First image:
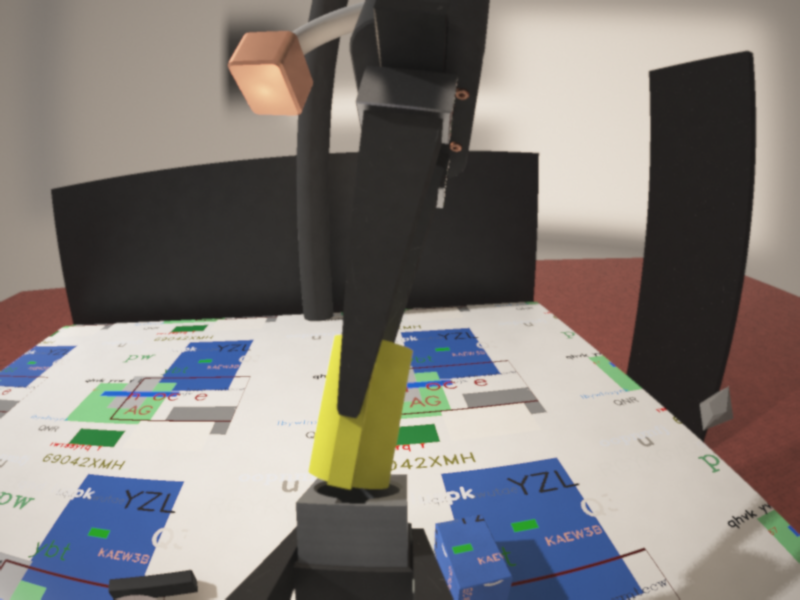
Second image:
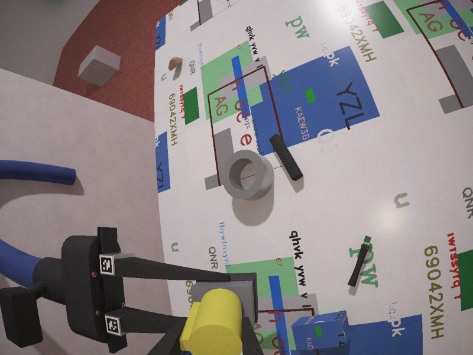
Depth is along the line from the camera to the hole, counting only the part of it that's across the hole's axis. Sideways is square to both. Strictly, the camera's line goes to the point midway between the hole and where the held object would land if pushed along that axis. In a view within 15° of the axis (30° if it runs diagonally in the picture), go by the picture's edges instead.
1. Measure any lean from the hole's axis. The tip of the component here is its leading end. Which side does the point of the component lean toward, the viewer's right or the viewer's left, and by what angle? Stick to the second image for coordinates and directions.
The viewer's left, 10°
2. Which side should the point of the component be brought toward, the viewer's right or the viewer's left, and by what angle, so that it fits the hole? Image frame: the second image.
The viewer's right, 10°
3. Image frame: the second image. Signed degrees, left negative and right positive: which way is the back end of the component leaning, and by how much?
+10°
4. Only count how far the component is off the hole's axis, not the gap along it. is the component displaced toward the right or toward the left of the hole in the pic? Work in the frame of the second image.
toward the left
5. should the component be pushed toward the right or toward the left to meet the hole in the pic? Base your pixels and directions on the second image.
toward the right
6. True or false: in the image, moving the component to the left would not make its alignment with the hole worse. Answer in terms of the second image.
False
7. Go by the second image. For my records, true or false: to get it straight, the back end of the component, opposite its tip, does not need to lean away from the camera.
True
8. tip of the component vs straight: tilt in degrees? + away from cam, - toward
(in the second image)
-6°
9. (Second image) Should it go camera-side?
No.
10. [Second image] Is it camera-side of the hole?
Yes.
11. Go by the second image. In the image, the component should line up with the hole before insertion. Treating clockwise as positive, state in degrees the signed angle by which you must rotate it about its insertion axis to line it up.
-2°
